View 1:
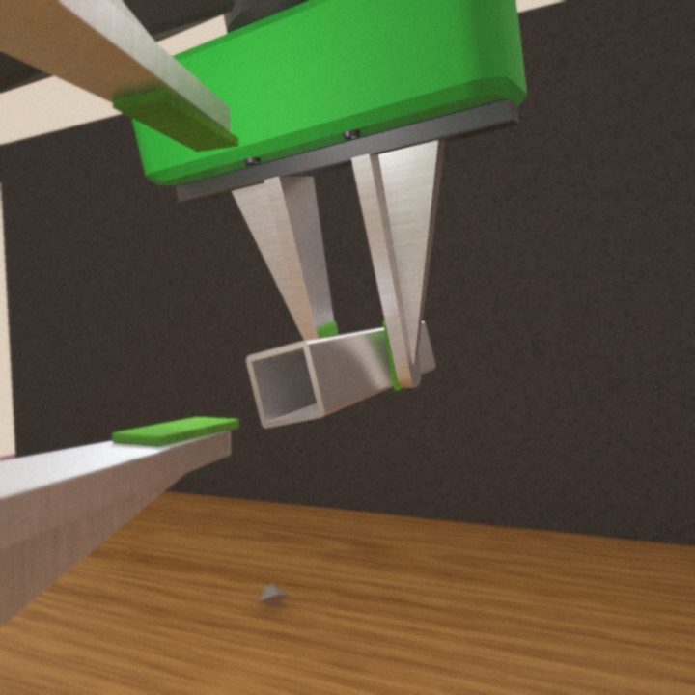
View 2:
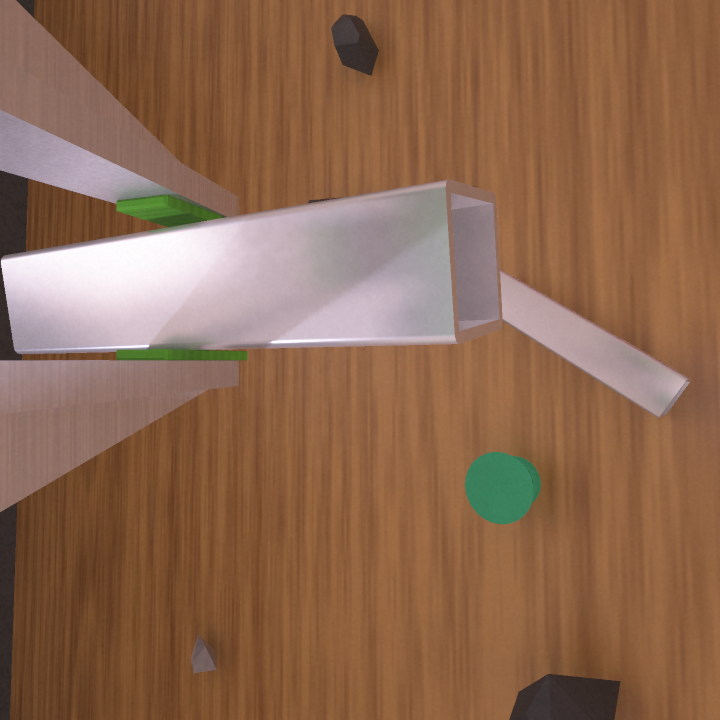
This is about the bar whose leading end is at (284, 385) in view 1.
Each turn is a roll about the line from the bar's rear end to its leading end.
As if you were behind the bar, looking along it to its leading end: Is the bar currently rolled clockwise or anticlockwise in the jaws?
clockwise

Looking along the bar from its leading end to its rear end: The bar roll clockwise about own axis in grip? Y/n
no
